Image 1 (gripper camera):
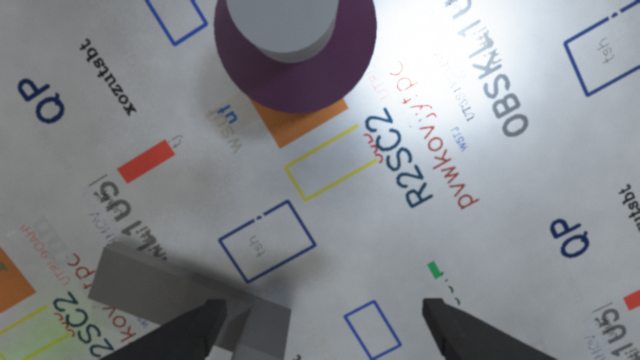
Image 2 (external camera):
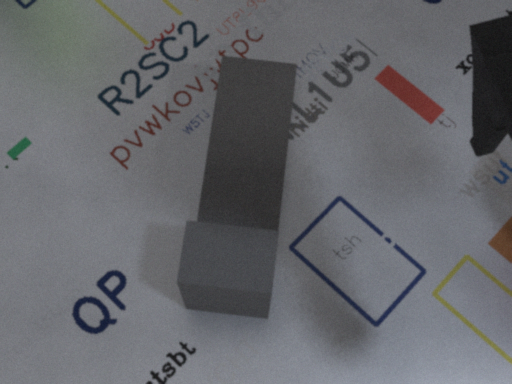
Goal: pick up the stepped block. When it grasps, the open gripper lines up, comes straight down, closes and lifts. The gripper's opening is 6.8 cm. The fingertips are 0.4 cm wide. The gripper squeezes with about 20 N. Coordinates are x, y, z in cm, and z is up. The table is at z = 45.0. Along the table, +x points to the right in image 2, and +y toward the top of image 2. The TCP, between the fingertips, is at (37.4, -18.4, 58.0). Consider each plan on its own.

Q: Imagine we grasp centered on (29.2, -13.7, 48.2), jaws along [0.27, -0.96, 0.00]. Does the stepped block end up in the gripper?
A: No

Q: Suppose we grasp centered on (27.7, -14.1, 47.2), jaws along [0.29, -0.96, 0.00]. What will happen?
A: A finger hits the stepped block on the way in.

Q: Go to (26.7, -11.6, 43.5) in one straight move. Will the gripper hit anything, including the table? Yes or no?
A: Yes

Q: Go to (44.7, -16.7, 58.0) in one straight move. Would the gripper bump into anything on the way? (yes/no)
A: no

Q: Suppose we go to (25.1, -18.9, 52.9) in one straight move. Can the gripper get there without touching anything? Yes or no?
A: Yes

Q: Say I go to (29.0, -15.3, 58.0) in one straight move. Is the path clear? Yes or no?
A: Yes
